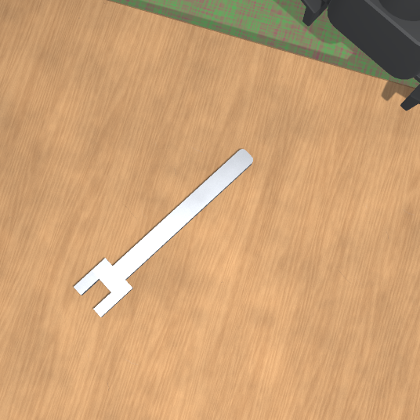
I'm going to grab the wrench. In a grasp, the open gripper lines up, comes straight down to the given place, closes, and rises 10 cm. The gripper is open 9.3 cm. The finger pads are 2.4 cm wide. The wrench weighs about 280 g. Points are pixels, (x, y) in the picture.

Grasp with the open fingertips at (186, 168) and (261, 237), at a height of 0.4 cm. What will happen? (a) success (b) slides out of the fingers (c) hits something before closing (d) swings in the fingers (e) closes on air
a
